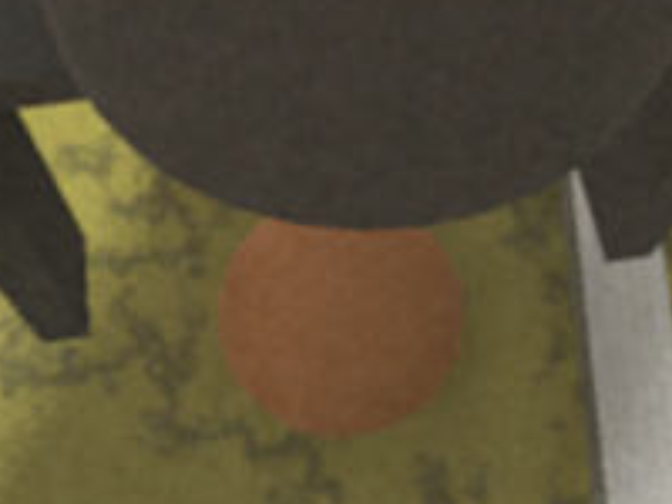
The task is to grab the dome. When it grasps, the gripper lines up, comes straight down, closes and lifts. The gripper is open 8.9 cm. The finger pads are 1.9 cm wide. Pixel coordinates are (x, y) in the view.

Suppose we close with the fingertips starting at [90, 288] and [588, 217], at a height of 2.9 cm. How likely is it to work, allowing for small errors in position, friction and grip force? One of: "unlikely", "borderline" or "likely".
unlikely
